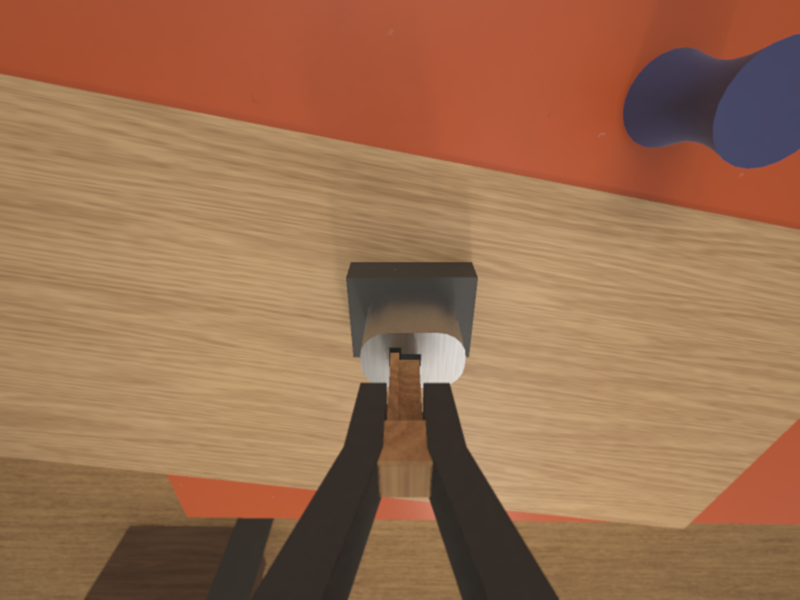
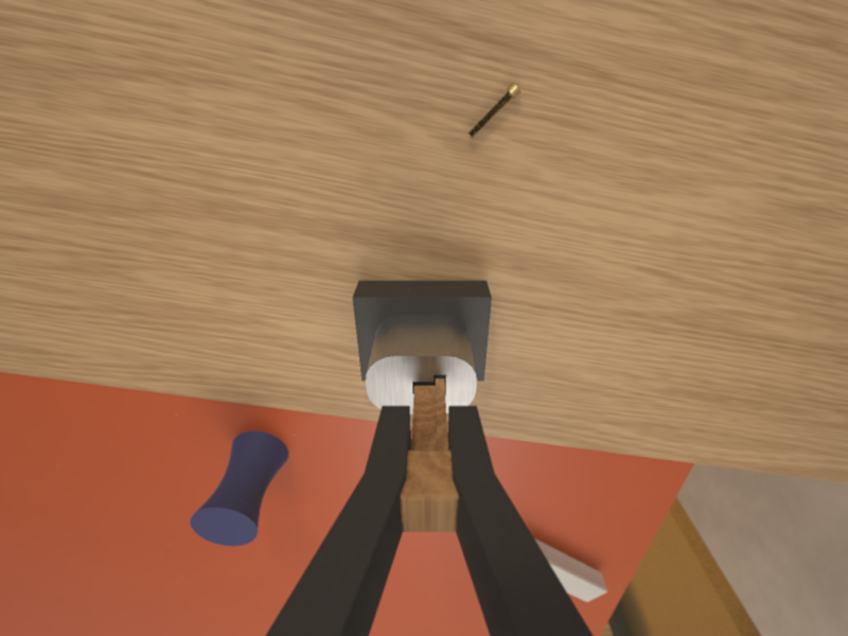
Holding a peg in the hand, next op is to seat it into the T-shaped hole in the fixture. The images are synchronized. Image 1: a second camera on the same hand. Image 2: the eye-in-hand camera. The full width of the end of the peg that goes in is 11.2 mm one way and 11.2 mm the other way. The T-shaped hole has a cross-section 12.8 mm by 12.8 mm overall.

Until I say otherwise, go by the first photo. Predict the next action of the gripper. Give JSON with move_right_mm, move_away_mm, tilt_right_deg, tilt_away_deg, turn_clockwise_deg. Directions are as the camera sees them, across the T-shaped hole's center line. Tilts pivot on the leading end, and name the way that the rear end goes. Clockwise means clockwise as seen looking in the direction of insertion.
{"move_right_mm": 0.0, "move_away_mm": -0.4, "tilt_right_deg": 0, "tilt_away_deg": 0, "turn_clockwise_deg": 0}
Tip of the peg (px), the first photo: (405, 363)
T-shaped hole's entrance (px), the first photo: (405, 360)
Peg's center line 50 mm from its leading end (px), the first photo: (405, 480)
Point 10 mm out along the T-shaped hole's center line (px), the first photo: (405, 377)
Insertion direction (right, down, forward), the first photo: [0.00, -0.51, 0.86]
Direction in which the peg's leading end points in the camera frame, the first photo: [0.00, -0.51, 0.86]
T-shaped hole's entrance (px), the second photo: (429, 388)
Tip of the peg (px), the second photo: (429, 390)
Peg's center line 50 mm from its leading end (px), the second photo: (429, 514)
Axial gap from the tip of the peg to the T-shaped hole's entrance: 0.0016 m
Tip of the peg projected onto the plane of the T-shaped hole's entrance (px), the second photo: (429, 387)
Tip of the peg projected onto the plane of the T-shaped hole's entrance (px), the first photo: (405, 361)
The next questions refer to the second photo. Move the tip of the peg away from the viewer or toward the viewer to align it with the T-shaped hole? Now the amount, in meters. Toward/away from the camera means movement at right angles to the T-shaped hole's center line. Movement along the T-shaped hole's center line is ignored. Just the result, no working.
Away, 0.0004 m
